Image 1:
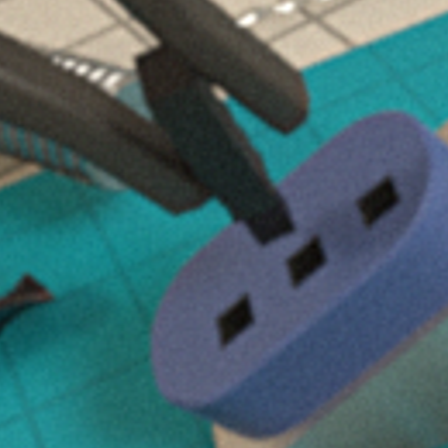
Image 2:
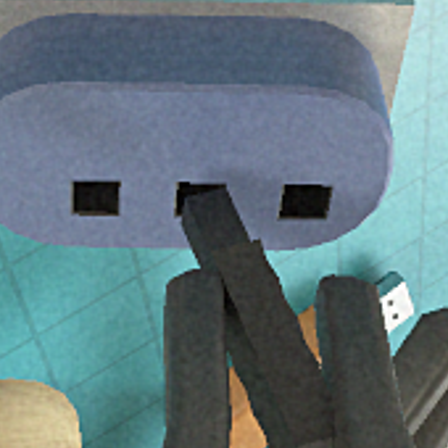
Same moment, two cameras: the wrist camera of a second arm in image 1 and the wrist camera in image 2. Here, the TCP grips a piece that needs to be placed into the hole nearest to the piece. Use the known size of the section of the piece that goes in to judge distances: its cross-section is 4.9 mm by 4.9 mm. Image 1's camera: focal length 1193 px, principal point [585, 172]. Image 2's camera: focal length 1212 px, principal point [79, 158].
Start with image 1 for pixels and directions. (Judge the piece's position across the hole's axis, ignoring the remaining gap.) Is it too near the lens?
No
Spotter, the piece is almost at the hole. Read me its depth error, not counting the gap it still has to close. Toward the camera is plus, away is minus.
-3.5 mm
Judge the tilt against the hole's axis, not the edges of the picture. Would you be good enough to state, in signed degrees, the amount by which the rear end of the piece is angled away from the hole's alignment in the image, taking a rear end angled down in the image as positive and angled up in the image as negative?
-13°
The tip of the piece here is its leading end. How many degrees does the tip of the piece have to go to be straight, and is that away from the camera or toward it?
17°, toward the camera
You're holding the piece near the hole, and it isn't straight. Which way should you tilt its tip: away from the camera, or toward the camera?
toward
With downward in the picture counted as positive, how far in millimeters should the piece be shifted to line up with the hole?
+1.6 mm
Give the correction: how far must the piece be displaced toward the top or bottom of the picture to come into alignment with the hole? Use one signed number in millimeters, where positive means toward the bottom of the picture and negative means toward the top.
+1.6 mm
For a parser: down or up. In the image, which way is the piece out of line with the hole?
up
